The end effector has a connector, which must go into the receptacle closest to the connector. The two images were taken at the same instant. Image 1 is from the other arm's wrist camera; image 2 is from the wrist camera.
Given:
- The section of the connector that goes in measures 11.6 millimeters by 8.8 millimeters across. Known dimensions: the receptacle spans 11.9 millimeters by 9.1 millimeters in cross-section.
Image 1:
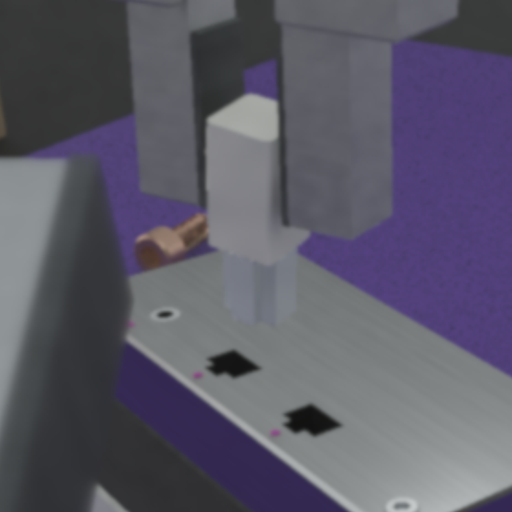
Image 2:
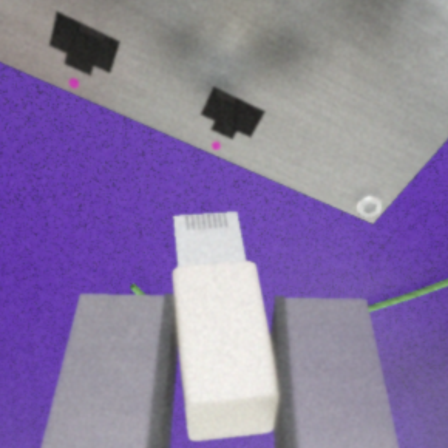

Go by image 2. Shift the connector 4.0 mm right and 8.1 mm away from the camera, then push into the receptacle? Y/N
No. That move goes the wrong way. Tilt the connector's back end 9° left and 4° towards the camera, pivoting on its tip. Turn it 24° clockwise, as seen from its back end. Shift the connector 4.0 mm right and 8.1 mm towards the camera. Then guide it straight in.
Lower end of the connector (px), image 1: (260, 309)
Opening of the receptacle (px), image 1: (312, 419)
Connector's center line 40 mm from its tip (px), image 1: (259, 118)
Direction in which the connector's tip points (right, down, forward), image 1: [-0.09, 0.84, 0.54]
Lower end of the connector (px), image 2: (205, 226)
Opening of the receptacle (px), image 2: (232, 113)
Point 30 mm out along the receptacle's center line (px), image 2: (229, 205)
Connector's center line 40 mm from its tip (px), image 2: (232, 417)
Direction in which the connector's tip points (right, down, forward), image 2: [-0.14, -0.83, 0.54]
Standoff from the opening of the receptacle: 26.6 mm
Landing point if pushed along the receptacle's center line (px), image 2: (212, 145)
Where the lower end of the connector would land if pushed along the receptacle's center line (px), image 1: (271, 433)
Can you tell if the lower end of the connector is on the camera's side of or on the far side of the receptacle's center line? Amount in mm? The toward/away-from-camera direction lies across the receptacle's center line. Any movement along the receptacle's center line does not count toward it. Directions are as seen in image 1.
Camera's side, 3.7 mm
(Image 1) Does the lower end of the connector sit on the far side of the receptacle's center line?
No
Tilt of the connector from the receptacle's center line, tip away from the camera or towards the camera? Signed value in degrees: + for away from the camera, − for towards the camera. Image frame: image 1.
9
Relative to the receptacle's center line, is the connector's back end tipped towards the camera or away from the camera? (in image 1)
Towards
